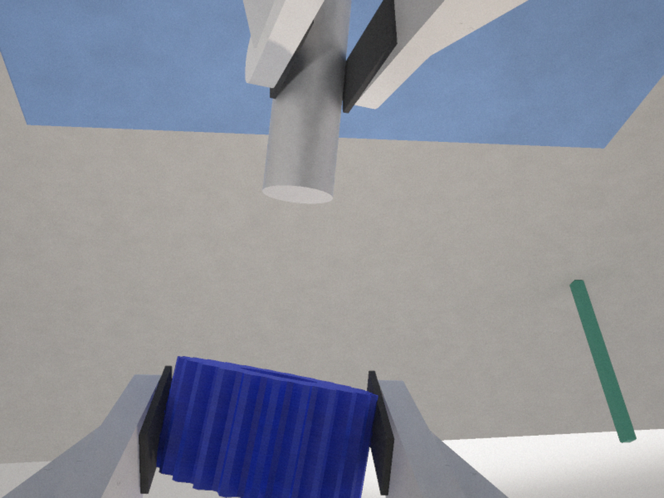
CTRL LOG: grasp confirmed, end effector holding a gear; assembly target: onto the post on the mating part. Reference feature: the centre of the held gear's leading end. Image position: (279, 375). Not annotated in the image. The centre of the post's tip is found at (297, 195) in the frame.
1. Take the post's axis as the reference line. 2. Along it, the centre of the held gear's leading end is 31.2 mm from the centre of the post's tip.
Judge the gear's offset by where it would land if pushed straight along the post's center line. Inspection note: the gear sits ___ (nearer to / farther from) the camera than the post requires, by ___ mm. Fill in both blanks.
Nearer to, 2 mm
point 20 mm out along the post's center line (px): (285, 308)
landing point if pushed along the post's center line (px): (297, 192)
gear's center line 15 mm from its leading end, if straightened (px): (269, 469)
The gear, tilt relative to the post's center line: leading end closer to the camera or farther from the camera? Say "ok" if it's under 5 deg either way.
ok
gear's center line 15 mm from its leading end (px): (260, 468)
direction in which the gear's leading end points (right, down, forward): [0.19, -0.97, 0.17]
